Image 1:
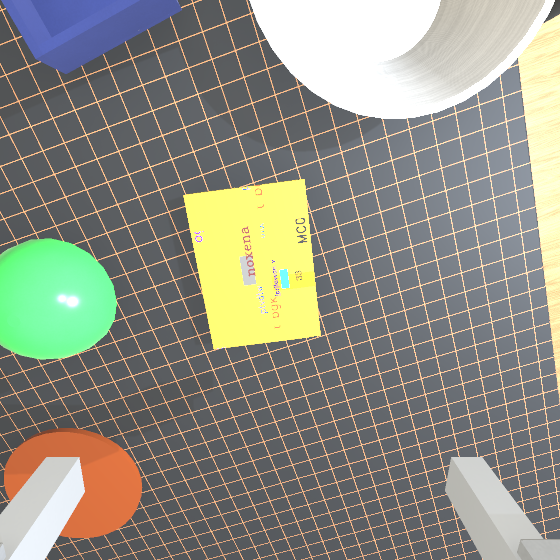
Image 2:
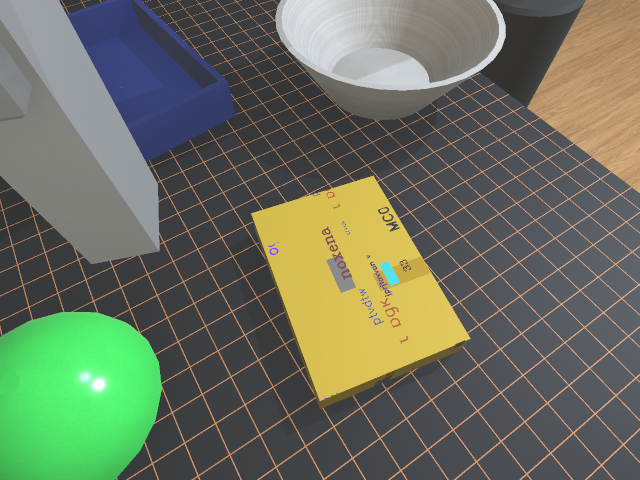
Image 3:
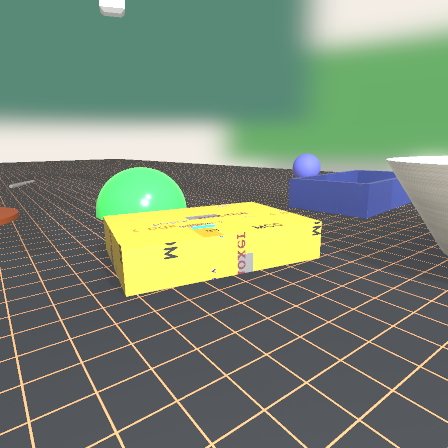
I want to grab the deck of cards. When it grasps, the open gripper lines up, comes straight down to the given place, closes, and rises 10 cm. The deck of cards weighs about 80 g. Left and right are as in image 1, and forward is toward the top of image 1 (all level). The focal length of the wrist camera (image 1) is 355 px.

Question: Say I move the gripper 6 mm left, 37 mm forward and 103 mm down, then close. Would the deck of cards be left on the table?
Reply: Yes.
